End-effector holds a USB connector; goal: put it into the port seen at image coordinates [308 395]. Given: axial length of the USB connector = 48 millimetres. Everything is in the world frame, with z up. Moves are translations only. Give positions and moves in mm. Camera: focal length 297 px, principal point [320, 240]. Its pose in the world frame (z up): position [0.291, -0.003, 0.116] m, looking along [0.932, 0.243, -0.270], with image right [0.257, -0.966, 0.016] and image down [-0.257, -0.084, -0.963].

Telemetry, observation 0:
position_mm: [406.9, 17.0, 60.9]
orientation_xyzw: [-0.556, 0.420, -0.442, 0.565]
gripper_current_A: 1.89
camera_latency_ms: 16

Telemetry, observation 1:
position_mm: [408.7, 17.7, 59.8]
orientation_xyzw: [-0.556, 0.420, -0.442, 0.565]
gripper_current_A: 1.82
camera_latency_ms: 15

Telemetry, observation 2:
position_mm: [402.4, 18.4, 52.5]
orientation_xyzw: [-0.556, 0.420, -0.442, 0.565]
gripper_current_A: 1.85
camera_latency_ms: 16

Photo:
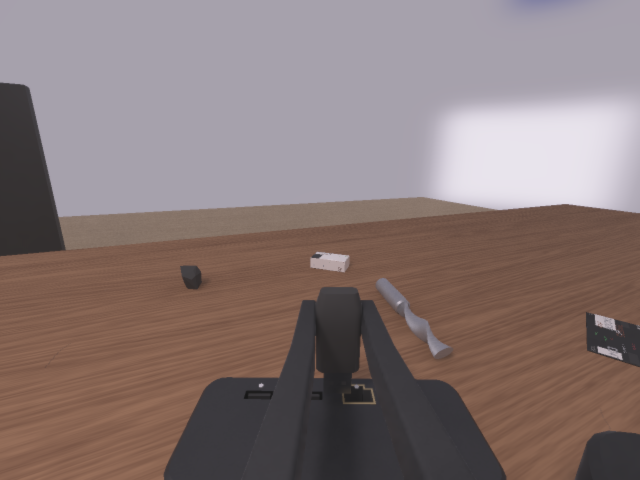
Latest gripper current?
1.85 A

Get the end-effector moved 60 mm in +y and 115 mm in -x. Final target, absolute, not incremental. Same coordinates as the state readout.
[287.4, 78.4, 52.5]

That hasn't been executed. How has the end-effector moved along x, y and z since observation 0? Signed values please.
[-4.5, 1.4, -8.4]

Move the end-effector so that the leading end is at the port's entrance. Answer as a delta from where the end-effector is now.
[-4.2, 11.7, -2.2]
